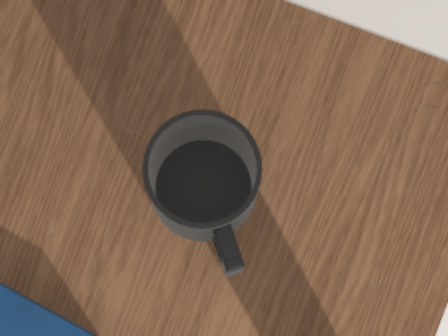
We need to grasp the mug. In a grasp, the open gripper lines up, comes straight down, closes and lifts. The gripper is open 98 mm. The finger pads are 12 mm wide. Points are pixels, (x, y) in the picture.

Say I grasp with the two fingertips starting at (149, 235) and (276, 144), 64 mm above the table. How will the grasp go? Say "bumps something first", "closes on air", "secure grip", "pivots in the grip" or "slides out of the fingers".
secure grip
